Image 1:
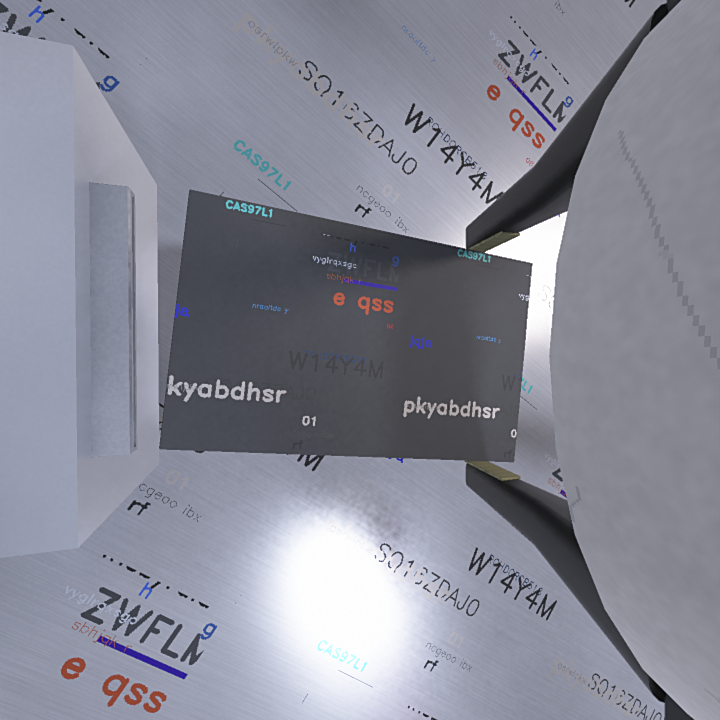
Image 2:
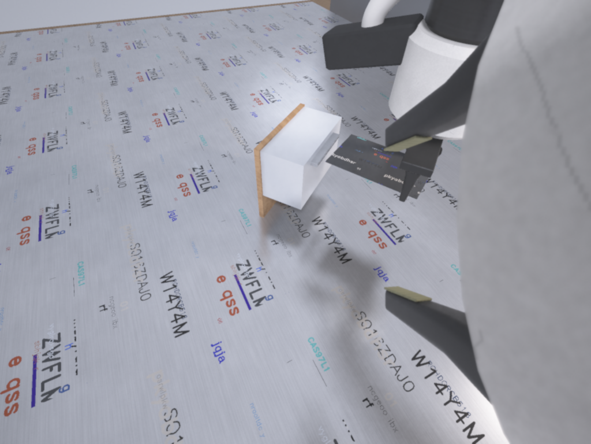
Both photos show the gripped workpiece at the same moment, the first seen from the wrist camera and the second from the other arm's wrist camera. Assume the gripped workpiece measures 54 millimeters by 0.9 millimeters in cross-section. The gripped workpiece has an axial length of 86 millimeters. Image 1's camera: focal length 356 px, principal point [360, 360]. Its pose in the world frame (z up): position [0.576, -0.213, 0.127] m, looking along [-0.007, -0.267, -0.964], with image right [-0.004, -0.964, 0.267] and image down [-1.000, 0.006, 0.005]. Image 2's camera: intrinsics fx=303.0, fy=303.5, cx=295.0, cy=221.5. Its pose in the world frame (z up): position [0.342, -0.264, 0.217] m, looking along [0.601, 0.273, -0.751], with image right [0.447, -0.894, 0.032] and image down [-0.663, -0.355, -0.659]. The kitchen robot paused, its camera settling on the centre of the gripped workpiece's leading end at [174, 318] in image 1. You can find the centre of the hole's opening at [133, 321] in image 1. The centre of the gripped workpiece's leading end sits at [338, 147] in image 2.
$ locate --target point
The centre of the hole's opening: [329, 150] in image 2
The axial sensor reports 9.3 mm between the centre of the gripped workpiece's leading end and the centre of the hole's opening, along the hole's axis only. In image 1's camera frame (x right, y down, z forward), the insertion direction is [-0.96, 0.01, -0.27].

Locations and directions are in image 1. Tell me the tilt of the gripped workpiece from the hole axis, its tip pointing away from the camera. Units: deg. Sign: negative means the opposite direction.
+1

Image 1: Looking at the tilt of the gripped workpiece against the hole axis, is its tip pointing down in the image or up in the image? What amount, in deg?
6° up

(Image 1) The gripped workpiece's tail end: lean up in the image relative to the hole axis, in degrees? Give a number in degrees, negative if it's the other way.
-6

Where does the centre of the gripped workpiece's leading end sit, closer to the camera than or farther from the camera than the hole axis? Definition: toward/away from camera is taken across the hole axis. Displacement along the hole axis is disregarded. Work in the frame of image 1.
Closer

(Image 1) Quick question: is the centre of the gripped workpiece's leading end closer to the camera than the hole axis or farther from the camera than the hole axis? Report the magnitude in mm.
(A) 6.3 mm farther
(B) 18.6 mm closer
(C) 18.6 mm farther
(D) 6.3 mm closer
D

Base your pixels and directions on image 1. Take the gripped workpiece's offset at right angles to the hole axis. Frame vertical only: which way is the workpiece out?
Toward the top

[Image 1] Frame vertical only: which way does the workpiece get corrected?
Toward the bottom
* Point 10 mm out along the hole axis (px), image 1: [184, 322]
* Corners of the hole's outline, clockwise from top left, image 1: [131, 199], [133, 201], [136, 441], [133, 443]
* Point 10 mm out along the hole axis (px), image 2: [338, 153]
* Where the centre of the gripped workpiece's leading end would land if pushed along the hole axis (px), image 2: [329, 144]
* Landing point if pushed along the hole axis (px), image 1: [123, 317]
